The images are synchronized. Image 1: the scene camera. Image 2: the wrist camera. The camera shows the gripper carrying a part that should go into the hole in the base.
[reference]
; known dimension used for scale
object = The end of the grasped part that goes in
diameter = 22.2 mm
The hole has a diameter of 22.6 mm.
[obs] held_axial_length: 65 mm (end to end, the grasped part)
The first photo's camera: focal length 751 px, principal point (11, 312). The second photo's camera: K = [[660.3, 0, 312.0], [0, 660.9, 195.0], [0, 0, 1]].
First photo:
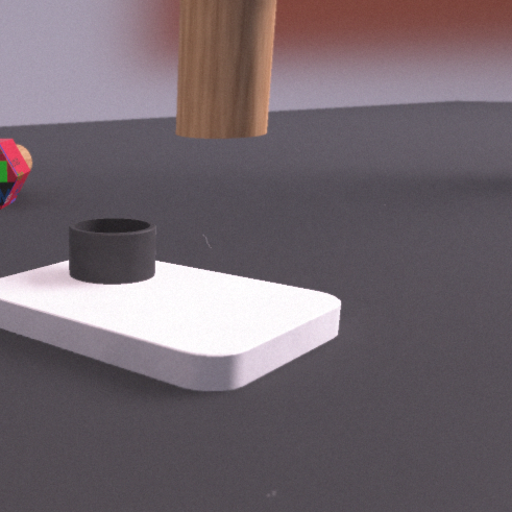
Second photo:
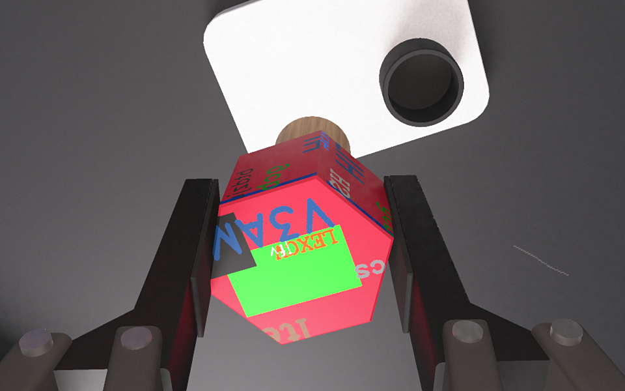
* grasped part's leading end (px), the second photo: (312, 153)
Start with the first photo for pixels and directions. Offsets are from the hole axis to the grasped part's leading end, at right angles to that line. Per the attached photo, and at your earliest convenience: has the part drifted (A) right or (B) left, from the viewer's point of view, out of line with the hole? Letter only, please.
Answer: A
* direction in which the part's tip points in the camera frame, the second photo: [0.04, -0.41, 0.91]
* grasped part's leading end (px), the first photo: (220, 133)
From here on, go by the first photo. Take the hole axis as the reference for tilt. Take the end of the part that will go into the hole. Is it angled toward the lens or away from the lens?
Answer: Away from the lens
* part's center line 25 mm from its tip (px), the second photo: (308, 187)
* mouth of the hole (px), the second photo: (423, 89)
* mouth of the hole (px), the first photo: (112, 225)
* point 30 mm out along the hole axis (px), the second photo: (438, 119)
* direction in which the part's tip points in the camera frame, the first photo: [0.04, 0.94, 0.34]
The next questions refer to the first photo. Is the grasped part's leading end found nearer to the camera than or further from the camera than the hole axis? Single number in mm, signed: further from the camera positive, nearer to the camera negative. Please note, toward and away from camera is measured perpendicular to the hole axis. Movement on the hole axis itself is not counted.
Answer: -23.2
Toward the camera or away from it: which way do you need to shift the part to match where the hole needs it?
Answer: Away
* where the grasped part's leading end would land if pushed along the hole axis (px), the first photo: (215, 242)
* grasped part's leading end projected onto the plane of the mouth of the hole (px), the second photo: (313, 120)
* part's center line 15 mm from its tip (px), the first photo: (223, 70)
